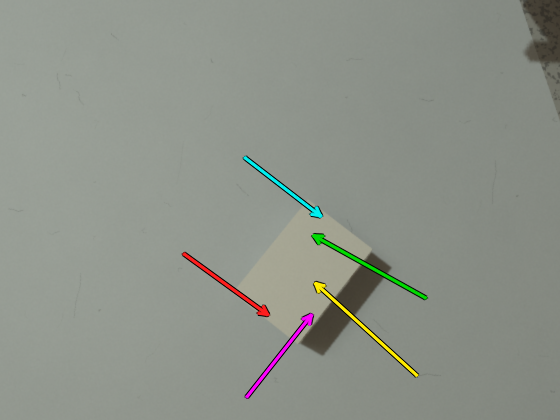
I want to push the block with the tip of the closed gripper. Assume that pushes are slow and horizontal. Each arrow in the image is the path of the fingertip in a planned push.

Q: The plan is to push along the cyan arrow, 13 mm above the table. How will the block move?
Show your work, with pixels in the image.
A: The push goes from [245, 157] to [320, 215].
In the image, it goes mostly right.
The center of mass is at [303, 273].
The push's line passes above the center of mass.
Pushing right, above the center of mass, turns it clockwise.
Answer: It slides, and turns clockwise by about 50° (seen from above).
